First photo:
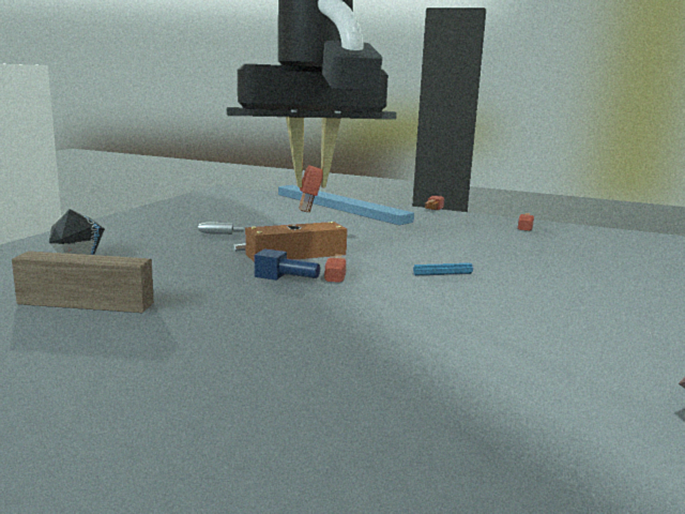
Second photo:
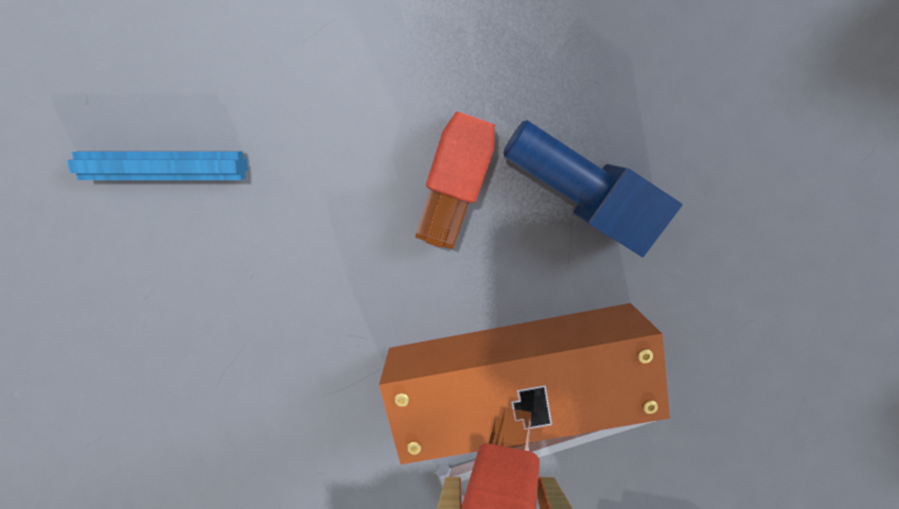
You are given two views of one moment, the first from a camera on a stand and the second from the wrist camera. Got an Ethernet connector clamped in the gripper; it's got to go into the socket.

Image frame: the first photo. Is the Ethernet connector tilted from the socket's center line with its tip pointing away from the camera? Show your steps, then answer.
If it were straight, the Ethernet connector would be seen about 78° from end-on
It's seen about 84° from end-on
Its back end leans 84 - 78 = 6° away from the camera, so its tip points toward the camera
Final answer: No
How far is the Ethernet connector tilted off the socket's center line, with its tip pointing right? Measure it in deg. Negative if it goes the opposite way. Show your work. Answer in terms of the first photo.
Tip at (303, 210)
30 mm back along its center line: (313, 175)
If it were straight, that would be at (304, 174)
The difference has a component of 9.3 px right
At about 1.23 px/mm, that's 9.3 / 1.23 = 7.6 mm
Its back end leans asin(7.6 / 30) = 15° that way, so its tip points left
Final answer: -15
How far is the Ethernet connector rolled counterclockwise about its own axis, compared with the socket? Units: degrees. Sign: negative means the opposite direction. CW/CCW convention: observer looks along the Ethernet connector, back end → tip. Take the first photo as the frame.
-11
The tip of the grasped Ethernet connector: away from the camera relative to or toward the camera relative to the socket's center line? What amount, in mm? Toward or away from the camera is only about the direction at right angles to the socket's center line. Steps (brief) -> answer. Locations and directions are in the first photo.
The first photo: tip at (303, 210), socket at (293, 227)
The second photo: tip at (516, 428), socket at (534, 407)
Let g be the gap along the axis, d the offset away from the first photo's camera, and s the offset to the right in the first photo
s ≈ 8.0 mm
In the first photo it looks 14.0 mm out along the axis: 0.97 g + 0.24 d = 14.0
In the second photo it looks 3.7 mm out along the axis: 0.57 g + 0.73 d - 0.37 s = 3.7
Solving: g = 15.1 mm, d = -2.7 mm
Final answer: 2.7 mm toward
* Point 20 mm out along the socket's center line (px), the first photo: (293, 204)
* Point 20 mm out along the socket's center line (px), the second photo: (549, 455)
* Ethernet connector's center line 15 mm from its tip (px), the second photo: (508, 472)
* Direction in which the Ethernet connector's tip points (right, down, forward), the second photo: [0.26, -0.31, 0.91]
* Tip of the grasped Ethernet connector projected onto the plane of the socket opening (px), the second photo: (509, 395)
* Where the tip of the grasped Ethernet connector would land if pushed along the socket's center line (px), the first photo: (302, 228)
